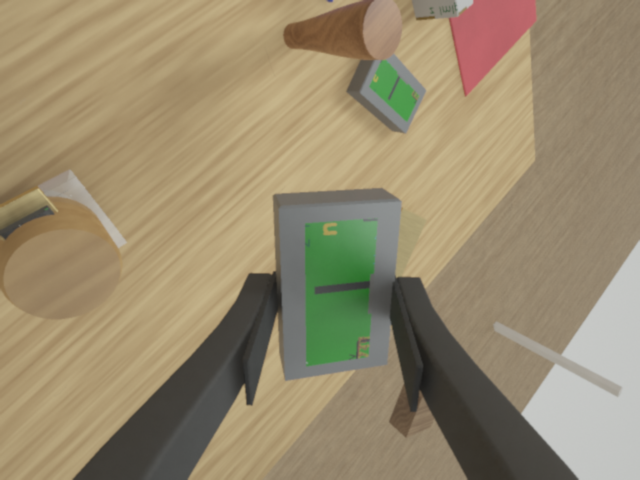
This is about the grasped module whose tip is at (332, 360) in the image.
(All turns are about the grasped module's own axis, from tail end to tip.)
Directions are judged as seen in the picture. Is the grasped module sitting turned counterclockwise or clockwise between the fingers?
Counterclockwise
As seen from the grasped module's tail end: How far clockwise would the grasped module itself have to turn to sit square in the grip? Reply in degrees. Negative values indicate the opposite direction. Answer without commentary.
16
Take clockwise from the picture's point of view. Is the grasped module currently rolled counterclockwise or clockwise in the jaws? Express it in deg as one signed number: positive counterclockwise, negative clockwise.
16
